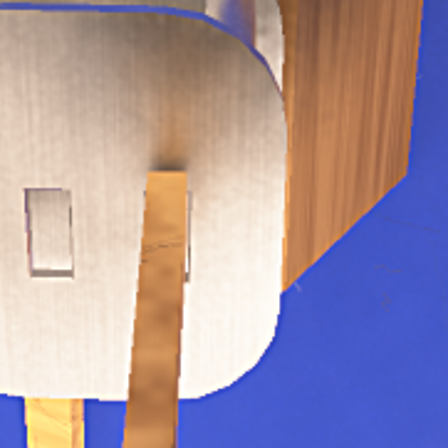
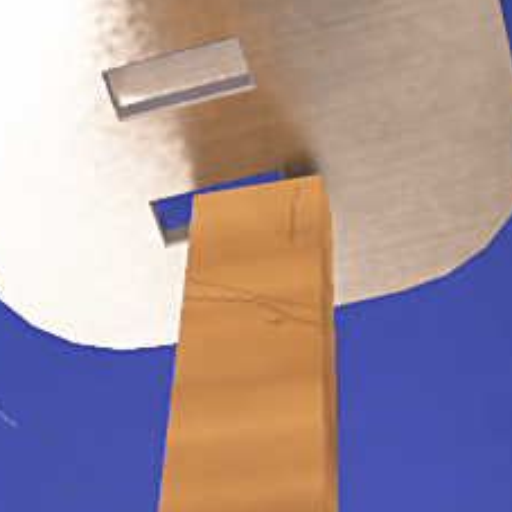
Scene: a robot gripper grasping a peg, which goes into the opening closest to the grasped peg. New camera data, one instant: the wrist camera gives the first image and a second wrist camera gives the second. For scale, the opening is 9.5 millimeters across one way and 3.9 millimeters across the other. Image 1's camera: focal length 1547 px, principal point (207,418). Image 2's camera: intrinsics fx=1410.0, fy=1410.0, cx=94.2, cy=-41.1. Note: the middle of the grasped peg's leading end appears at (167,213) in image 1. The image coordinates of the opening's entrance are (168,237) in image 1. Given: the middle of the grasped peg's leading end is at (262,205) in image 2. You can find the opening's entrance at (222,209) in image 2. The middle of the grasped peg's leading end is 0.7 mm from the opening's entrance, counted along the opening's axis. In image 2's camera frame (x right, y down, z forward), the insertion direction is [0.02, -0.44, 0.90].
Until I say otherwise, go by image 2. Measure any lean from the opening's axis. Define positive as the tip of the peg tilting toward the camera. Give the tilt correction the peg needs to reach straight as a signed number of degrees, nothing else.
-2
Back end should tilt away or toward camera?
toward
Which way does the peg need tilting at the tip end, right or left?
Left
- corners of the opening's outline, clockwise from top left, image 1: (147,192), (188,193), (188,281), (148,280)
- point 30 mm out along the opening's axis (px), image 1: (150,414)
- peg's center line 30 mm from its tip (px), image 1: (152,423)
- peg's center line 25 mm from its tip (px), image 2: (250,483)
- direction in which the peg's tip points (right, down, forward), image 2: [0.13, -0.47, 0.87]
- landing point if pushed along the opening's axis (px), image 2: (261,199)
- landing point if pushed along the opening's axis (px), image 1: (167,210)
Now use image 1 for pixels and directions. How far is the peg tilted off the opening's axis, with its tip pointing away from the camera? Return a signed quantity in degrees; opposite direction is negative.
-6
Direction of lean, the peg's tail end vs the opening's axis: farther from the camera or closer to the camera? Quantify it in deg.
farther, 6°
